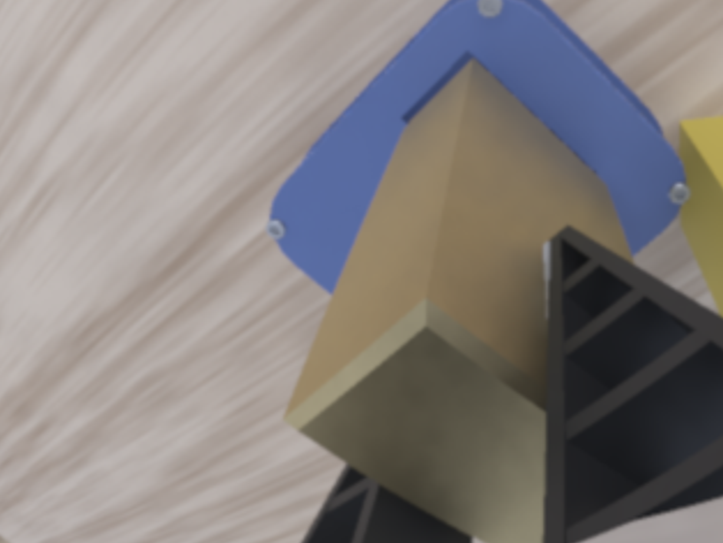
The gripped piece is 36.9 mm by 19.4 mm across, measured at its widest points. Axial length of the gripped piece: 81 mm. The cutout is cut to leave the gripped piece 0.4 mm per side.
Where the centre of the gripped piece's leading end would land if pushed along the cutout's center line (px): (507, 143)
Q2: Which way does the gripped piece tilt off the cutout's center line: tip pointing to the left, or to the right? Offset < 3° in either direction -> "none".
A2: none
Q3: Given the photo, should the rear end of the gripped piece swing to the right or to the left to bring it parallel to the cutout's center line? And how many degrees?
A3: Left, 1°
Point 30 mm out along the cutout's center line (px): (495, 215)
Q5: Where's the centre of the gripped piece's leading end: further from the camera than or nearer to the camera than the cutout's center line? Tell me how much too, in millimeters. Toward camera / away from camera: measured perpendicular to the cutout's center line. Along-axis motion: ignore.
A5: Nearer, 0.7 mm
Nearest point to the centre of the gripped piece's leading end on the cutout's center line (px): (499, 157)
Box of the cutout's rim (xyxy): [400, 50, 597, 232]
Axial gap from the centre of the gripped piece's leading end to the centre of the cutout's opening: 5.5 mm
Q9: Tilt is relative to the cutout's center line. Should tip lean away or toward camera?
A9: toward
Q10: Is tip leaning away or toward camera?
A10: away
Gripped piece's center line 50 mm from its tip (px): (509, 295)
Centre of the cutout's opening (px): (500, 146)
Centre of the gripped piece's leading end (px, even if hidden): (507, 154)
